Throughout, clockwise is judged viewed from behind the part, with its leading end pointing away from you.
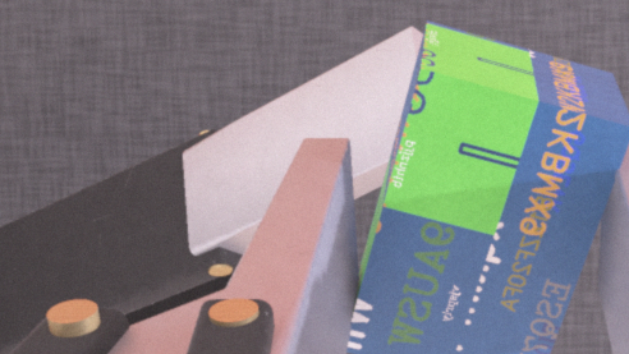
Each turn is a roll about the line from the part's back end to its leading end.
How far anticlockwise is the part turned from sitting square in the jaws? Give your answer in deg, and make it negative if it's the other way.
-17

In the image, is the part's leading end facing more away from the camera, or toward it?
away
